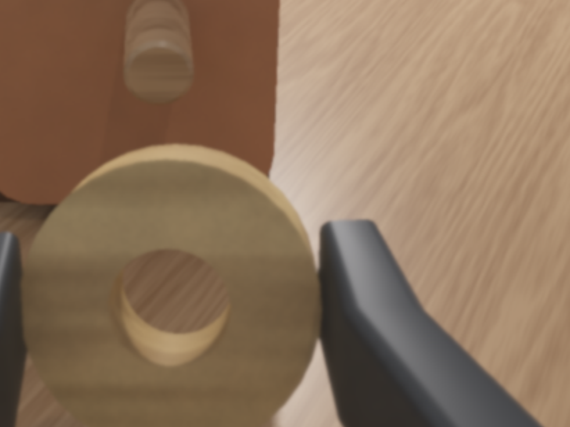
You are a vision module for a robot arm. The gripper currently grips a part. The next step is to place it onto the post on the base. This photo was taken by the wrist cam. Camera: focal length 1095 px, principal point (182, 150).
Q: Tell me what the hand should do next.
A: Tilt the part's tail end 6° to the right and 20° away from the viewer, pivoting on its leading end. Move the part 1.8 mm to the left and 2.2 mm away from the viewer. Then slide it straight on.

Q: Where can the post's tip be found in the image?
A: (158, 75)

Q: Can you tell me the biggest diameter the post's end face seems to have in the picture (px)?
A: 61 px

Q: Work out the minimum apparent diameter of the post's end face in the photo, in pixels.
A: 55 px

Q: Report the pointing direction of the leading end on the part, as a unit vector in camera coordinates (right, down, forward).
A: [0.08, -0.13, 0.99]

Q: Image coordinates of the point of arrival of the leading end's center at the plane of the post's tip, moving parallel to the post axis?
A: (168, 63)
